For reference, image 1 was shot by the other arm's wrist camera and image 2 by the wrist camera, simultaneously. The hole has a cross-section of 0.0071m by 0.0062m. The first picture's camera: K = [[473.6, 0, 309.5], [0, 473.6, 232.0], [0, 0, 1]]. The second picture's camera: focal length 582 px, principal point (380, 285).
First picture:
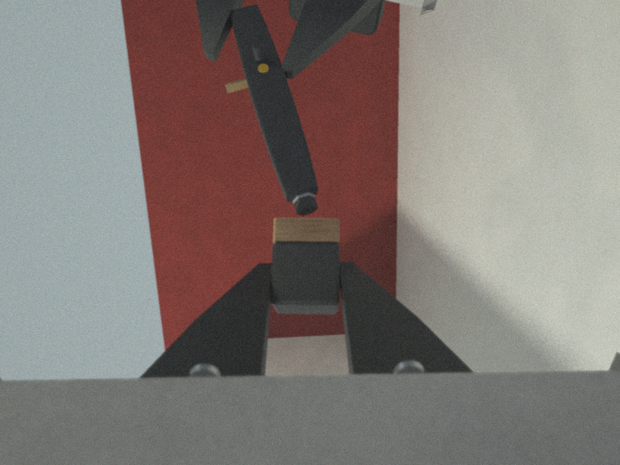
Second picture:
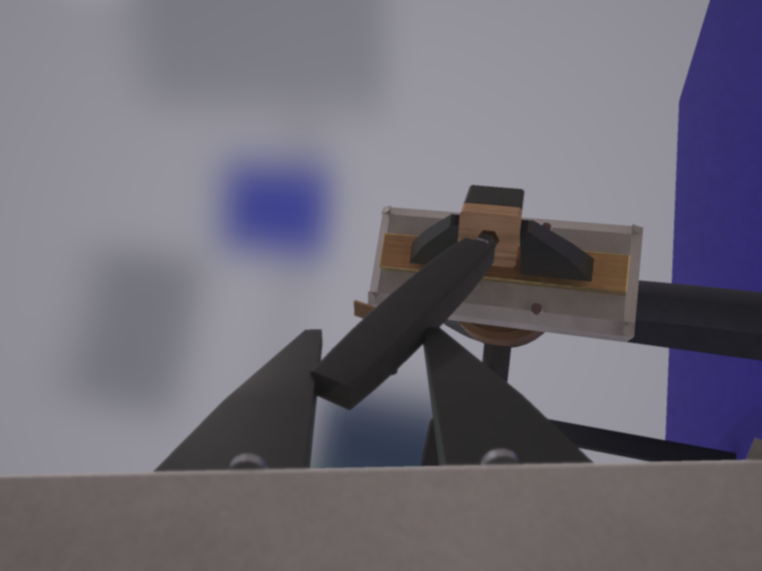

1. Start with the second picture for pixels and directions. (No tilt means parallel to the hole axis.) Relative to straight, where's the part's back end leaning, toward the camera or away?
It's leaning away from the camera.
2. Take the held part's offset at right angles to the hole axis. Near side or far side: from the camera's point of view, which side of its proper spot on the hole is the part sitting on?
Near side
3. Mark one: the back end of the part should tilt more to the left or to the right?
right
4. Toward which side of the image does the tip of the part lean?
Right
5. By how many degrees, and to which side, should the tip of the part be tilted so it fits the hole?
17.7° to the left
